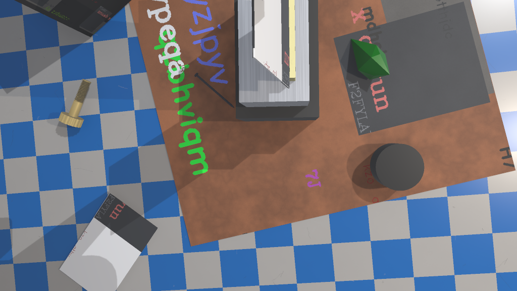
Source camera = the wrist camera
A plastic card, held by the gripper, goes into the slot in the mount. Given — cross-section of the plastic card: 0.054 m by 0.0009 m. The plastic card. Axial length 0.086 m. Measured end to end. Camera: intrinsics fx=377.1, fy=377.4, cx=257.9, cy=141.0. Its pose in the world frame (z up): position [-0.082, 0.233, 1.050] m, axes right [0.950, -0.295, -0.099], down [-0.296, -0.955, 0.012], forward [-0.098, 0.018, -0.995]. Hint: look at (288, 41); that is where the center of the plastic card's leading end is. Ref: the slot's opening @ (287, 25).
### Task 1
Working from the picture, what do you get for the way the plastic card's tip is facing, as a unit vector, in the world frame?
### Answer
[0.12, -0.04, -0.99]

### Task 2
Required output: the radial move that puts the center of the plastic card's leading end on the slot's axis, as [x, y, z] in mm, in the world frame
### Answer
[2.6, 10.4, 0.0]

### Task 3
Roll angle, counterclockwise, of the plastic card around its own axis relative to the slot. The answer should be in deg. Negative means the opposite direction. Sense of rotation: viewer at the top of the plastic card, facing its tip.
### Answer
0

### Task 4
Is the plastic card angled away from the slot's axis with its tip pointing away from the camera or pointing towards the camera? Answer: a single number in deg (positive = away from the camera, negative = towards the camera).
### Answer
-1

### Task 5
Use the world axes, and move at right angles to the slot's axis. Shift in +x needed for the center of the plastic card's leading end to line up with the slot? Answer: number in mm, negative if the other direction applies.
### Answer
2.6

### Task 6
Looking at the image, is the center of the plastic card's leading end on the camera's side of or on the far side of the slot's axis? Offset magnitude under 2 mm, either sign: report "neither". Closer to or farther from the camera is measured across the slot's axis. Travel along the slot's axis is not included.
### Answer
camera's side

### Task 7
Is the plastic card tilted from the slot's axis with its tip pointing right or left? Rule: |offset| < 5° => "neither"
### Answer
right
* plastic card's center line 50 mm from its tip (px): (271, 13)
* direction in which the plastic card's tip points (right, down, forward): [0.22, -0.01, 0.97]
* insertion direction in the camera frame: [0.10, -0.01, 1.00]
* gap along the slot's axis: 4.3 mm
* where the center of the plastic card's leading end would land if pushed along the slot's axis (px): (288, 43)
